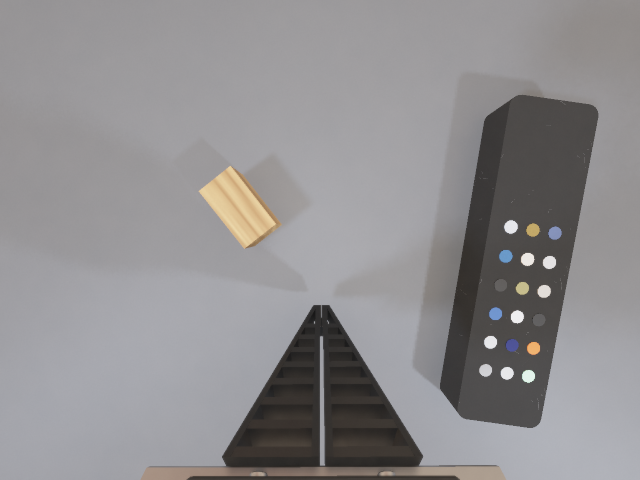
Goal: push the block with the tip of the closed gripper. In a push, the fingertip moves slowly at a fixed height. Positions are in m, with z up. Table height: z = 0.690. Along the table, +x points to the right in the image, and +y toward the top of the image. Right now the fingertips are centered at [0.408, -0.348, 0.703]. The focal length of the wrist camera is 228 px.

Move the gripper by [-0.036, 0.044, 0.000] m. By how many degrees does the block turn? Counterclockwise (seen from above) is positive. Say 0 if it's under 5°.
0

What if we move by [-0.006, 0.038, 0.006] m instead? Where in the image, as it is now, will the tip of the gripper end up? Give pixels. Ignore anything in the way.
[310, 245]

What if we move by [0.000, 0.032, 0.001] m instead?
[321, 254]
